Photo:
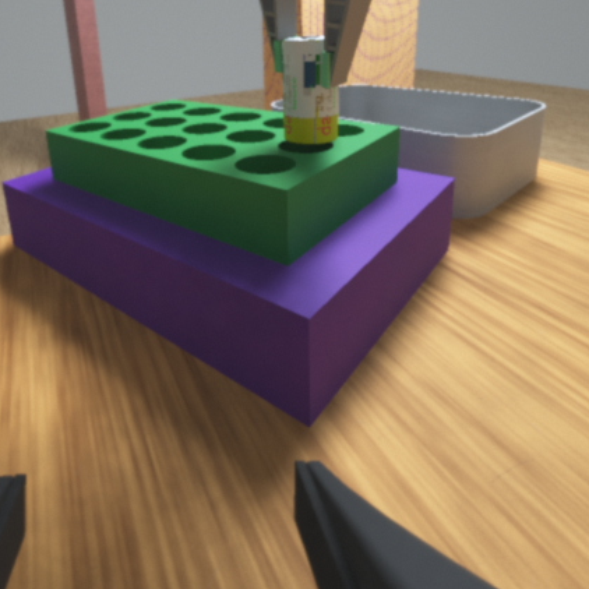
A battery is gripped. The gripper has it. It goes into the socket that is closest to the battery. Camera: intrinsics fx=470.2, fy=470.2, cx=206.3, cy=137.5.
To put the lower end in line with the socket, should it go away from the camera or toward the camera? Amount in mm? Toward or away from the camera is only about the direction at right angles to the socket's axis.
Can't tell exactly from this view: somewhere between 9.0 mm toward and 4.0 mm away. A closer look or another angle would help.
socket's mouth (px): (305, 145)
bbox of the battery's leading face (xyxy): [284, 131, 337, 144]
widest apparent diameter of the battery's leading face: 54 px
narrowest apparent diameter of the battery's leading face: 13 px
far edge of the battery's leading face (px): (310, 131)
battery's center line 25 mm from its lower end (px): (310, 98)
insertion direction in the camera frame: [0.06, 0.96, 0.26]
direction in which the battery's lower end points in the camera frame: [0.06, 0.97, 0.24]
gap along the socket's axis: 3.0 mm
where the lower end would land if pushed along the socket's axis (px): (310, 142)
